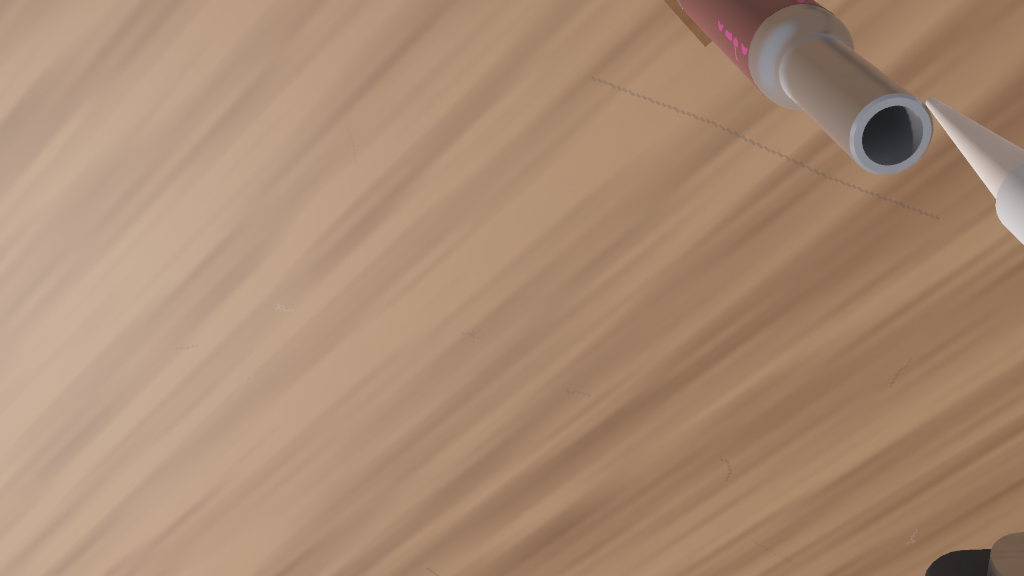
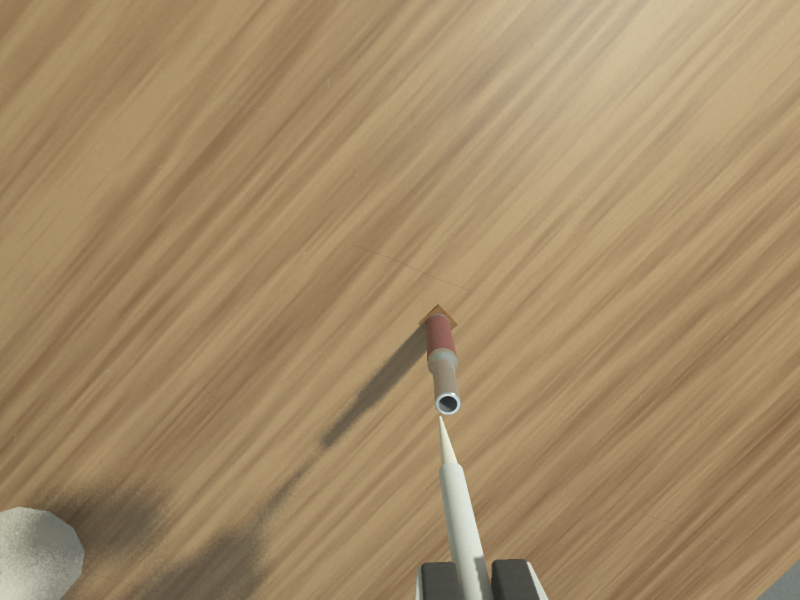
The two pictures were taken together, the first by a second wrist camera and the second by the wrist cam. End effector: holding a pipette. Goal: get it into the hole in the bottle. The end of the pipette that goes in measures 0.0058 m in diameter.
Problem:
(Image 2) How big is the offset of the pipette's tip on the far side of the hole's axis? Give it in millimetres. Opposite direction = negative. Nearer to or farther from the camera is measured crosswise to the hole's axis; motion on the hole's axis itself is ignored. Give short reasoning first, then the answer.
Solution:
Image 2: leading end at (439, 417), hole at (447, 404)
Image 1: leading end at (930, 102), hole at (892, 135)
Let g be the gap along the axis, d the offset away from image 2's camera, and s the offset to the right in image 2
s ≈ -3.6 mm
In image 2 it looks 4.5 mm out along the axis: 0.53 g + 0.85 d + 0.02 s = 4.5
In image 1 it looks 0.5 mm out along the axis: 0.48 g - 0.63 d - 0.62 s = 0.5
Solving: g = 1.9 mm, d = 4.2 mm
Answer: 4.2
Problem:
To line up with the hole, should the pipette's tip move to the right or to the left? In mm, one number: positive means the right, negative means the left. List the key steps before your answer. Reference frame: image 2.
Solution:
Leading end at (439, 417), hole at (447, 404)
Gap along the axis ≈ 2.0 mm
Pushed straight in, it lands at (439, 414)
Its miss has a component of 9.3 px to the left
Scale that way ≈ 2.57 px/mm
Offset = 9.3 / 2.57 = 3.6 mm
Answer: 3.6
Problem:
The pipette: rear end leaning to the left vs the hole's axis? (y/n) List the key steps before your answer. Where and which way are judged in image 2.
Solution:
Leading end at (439, 417)
50 mm back along its center line: (462, 530)
If it were straight, that would be at (449, 531)
The difference has a component of 12.3 px to the right
At about 3.92 px/mm, that's 12.3 / 3.92 = 3.1 mm
Its rear end leans asin(3.1 / 50) = 4° that way, so its leading end points to the left
Answer: no
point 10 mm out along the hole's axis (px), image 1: (926, 164)
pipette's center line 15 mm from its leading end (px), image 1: (979, 145)
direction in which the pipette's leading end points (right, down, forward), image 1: [-0.02, -0.43, 0.90]
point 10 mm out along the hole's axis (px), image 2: (449, 419)
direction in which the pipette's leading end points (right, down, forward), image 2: [-0.01, -0.27, 0.96]
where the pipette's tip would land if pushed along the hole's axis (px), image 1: (924, 97)
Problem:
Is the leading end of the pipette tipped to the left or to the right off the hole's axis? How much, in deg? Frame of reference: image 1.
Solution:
4° right
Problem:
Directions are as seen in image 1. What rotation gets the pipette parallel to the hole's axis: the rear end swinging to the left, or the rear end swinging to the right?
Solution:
right
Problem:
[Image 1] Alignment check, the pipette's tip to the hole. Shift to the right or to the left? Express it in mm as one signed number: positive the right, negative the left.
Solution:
-3.1
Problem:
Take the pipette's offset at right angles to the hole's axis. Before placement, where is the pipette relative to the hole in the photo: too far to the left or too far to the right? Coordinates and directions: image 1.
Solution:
It's too far to the right.
